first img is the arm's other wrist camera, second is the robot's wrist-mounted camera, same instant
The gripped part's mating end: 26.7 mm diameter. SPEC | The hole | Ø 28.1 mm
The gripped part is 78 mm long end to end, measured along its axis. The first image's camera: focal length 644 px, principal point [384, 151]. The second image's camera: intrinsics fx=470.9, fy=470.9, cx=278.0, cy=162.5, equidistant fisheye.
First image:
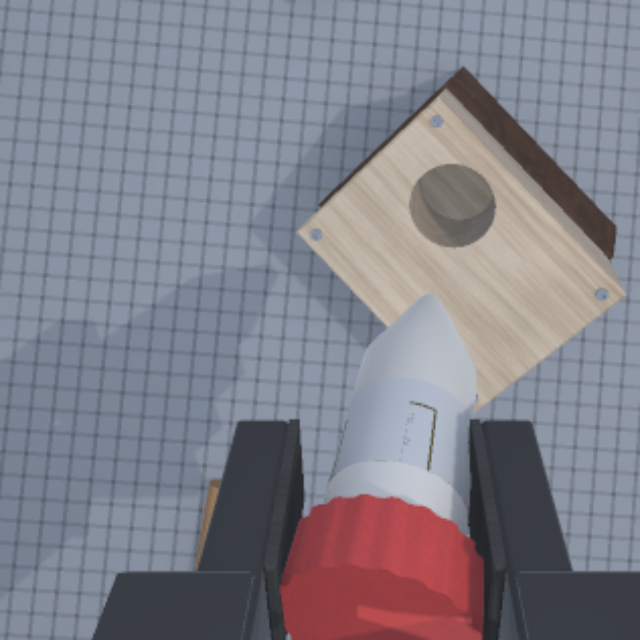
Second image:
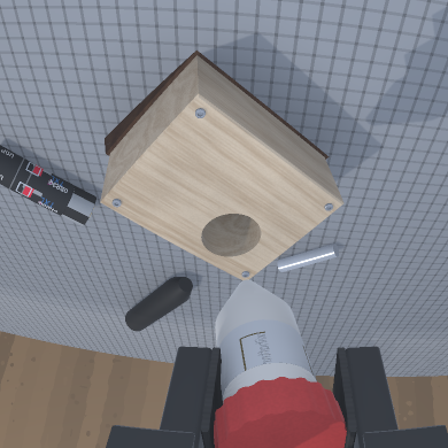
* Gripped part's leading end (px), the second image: [246, 287]
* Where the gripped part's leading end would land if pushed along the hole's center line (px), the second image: [235, 210]
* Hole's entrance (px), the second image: [231, 236]
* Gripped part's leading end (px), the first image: [429, 304]
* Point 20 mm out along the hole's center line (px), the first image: [447, 223]
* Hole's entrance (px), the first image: [452, 206]
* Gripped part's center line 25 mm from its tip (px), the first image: [418, 376]

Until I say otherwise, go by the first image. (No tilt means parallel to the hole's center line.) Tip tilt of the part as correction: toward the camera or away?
As correction, the tip should be tilted 17° away from the camera.

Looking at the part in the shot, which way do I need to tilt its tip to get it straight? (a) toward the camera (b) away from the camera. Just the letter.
b
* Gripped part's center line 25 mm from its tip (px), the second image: [255, 327]
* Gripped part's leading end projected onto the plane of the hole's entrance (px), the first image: [442, 251]

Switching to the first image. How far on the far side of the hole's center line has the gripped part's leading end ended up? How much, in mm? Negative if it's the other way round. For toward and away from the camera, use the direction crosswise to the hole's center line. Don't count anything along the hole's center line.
15.8

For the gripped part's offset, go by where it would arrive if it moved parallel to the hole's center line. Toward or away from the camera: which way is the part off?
Away from the camera
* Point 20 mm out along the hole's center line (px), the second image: [235, 267]

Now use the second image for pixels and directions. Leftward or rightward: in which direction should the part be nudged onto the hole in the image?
Leftward

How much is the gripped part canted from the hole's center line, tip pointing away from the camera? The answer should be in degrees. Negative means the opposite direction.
17
